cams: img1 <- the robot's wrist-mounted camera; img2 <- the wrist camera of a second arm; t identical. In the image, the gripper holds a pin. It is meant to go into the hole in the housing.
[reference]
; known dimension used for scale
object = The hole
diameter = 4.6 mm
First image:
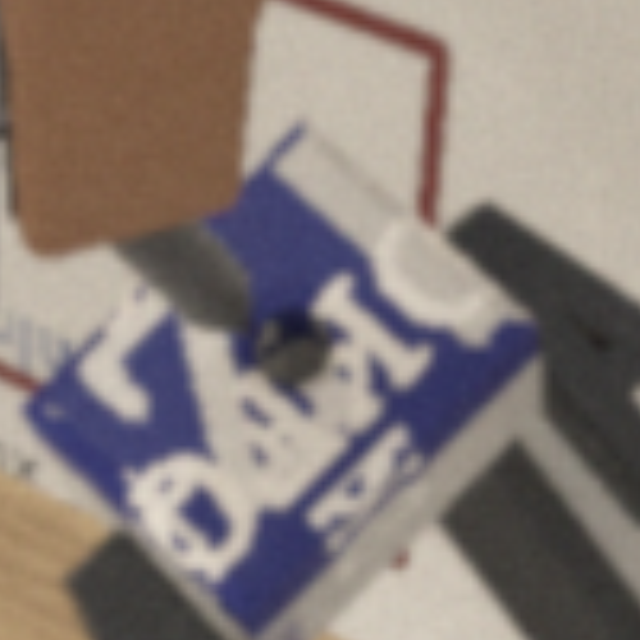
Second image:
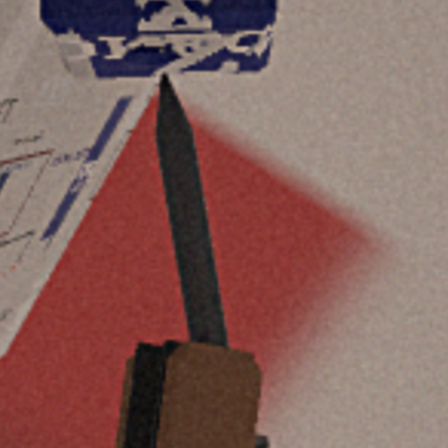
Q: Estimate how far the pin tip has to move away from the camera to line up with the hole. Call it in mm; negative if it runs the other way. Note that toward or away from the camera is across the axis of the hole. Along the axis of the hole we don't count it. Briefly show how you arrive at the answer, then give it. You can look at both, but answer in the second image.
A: The second image: leading end at x=163, y=73, hole at x=149, y=55
The first image: leading end at x=247, y=329, hole at x=290, y=341
Let g be the gap along the axis, d the offset away from the second image's camera, and s the offset to the right in the second image
s ≈ 1.4 mm
In the second image it looks 1.9 mm out along the axis: 0.96 g + 0.29 d = 1.9
In the first image it looks 1.3 mm out along the axis: 0.35 g + 0.84 d - 0.41 s = 1.3
Solving: g = 1.5 mm, d = 1.6 mm
So: -1.6

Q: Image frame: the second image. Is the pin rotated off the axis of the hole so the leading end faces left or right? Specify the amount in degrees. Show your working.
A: Leading end at x=163, y=73
20 mm back along its center line: x=195, y=258
If it were straight, that would be at x=168, y=259
The difference has a component of 27.4 px right
At about 9.26 px/mm, that's 27.4 / 9.26 = 3.0 mm
Its back end leans asin(3.0 / 20) = 9° that way, so its leading end points left
So: left, 9°

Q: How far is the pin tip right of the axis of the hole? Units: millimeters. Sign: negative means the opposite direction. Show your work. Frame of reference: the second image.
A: Leading end at x=163, y=73, hole at x=149, y=55
Gap along the axis ≈ 1.5 mm
Pushed straight in, it lands at x=163, y=59
Its miss has a component of 13.5 px right
Scale that way ≈ 9.35 px/mm
Offset = 13.5 / 9.35 = 1.4 mm
So: 1.4

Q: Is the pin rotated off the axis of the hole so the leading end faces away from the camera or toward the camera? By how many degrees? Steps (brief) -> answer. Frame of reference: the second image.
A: If it were straight, the pin would be seen about 74° from end-on
It's seen about 81° from end-on
Its back end leans 81 - 74 = 7° away from the camera, so its leading end points toward the camera
So: toward, 7°

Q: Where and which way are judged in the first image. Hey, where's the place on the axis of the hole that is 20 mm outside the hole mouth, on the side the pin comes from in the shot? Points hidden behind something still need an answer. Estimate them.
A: x=248, y=206

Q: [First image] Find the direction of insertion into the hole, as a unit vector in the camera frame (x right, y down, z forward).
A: [0.16, 0.15, 0.98]

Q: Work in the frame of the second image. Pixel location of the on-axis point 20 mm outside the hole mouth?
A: x=154, y=244

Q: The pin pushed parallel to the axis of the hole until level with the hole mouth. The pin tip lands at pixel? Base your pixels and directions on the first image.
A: x=251, y=338
